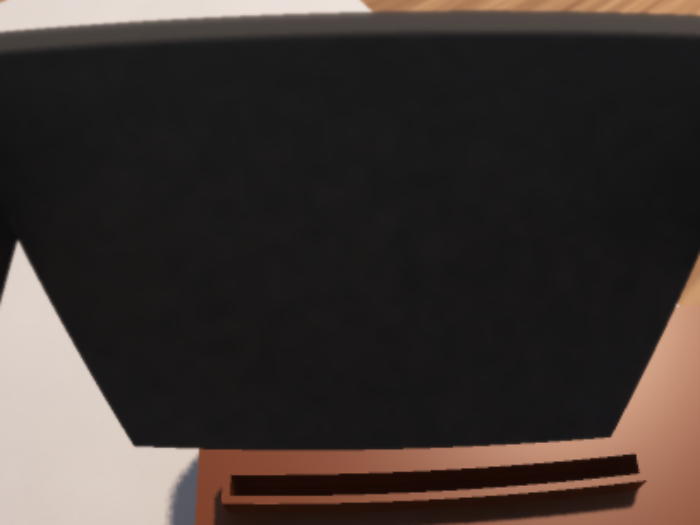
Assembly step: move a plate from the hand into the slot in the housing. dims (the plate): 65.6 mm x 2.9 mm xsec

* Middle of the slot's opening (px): [439, 480]
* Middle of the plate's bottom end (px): [371, 440]
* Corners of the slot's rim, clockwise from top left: [230, 474], [635, 453], [639, 473], [229, 495]
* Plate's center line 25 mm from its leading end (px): [367, 342]
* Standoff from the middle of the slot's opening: 20.3 mm
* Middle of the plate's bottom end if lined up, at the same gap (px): [450, 434]
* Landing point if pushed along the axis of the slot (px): [371, 486]
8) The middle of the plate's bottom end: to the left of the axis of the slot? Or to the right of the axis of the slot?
Left
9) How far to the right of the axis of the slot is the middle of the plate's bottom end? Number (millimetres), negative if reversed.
-10.5
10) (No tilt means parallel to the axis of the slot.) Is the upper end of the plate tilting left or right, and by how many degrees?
Left, 2 degrees
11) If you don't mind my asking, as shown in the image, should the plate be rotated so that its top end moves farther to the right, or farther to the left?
Its top end should move 2° farther to the right.
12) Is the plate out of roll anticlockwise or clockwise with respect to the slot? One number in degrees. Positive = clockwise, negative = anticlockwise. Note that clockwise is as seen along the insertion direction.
1
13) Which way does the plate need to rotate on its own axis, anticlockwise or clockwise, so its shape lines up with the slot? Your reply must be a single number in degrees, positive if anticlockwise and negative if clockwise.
1
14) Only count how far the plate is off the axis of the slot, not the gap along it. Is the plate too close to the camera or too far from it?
Too close
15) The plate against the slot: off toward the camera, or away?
toward the camera
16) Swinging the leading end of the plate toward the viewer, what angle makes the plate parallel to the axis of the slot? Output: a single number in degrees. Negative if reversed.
-4
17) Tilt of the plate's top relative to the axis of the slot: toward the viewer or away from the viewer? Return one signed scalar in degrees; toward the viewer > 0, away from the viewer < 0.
-4
